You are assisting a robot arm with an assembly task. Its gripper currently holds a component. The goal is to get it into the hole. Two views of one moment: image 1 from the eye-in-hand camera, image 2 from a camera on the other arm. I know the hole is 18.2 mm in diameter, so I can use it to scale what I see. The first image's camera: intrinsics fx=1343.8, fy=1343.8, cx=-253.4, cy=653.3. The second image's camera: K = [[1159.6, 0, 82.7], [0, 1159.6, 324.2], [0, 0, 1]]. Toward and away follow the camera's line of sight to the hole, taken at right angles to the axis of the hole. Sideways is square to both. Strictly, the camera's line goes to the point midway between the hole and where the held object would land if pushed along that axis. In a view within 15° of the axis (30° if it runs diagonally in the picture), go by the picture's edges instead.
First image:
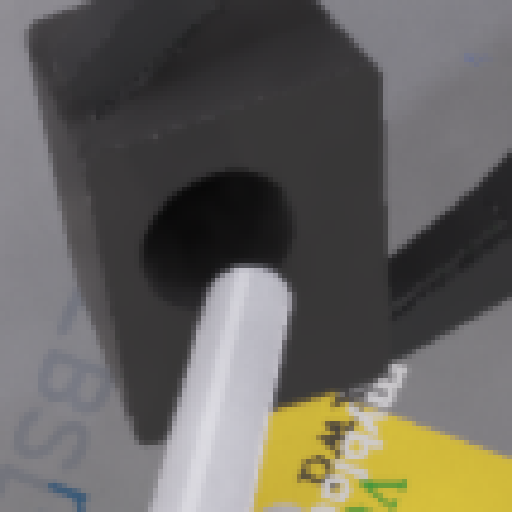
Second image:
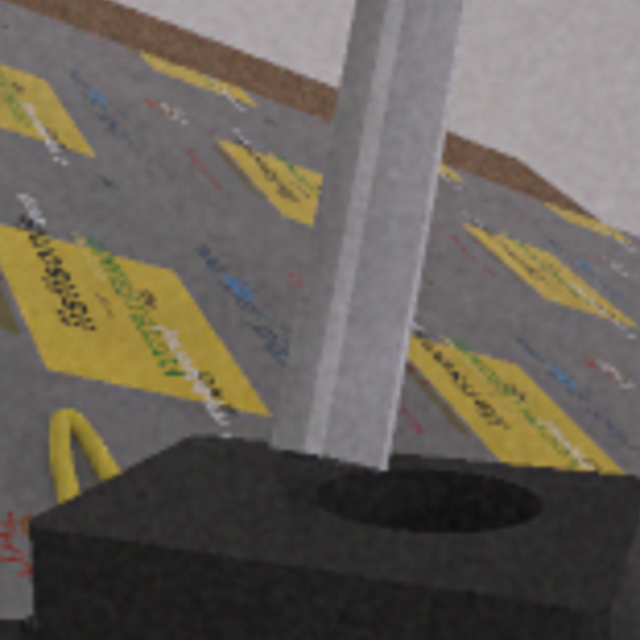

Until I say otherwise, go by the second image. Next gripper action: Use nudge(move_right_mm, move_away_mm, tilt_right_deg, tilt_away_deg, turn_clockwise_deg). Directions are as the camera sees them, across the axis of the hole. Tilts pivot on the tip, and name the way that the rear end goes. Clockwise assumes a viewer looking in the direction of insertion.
nudge(7.9, -0.1, -10, -19, 0)
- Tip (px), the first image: (247, 303)
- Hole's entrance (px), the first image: (217, 243)
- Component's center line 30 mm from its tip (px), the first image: (215, 447)
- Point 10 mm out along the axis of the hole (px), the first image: (240, 284)
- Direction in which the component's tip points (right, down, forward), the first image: [0.35, -0.69, 0.63]
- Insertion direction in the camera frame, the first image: [-0.01, -0.70, 0.72]
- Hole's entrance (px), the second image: (425, 498)
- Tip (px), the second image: (327, 461)
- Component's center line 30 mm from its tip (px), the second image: (389, 124)
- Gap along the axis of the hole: 2.9 mm
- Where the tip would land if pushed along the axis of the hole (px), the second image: (328, 494)
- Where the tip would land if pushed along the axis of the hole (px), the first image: (241, 291)
